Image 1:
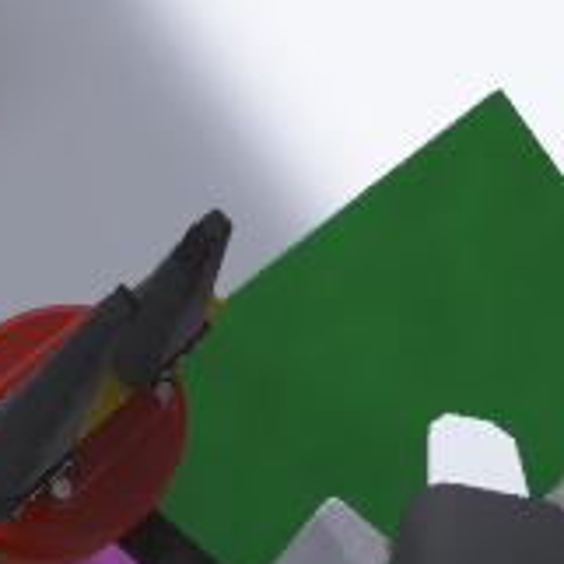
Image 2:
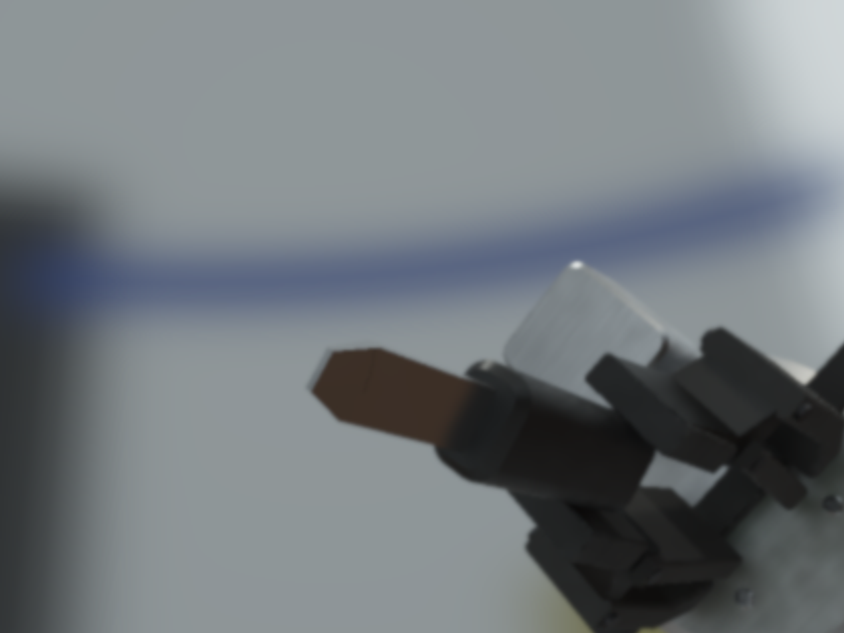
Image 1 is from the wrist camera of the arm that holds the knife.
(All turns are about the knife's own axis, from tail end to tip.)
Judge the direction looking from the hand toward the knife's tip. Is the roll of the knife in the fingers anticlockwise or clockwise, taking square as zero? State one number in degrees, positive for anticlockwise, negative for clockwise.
-13

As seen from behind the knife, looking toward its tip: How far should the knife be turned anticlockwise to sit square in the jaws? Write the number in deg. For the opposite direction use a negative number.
+13

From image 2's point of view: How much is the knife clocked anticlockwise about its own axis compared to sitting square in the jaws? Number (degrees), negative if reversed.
+13

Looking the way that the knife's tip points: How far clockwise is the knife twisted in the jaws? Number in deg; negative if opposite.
+13
